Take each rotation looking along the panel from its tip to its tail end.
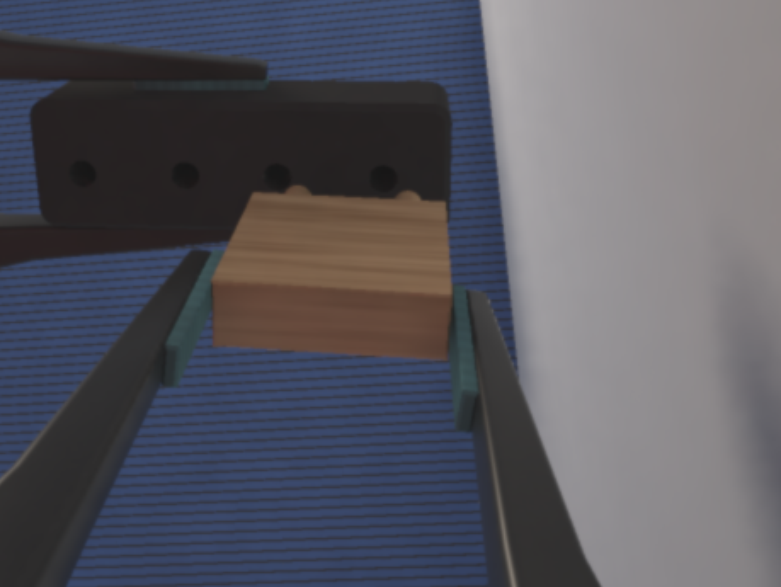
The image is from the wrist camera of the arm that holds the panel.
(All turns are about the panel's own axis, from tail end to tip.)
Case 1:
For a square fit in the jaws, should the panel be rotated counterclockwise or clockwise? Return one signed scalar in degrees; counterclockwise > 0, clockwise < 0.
+6
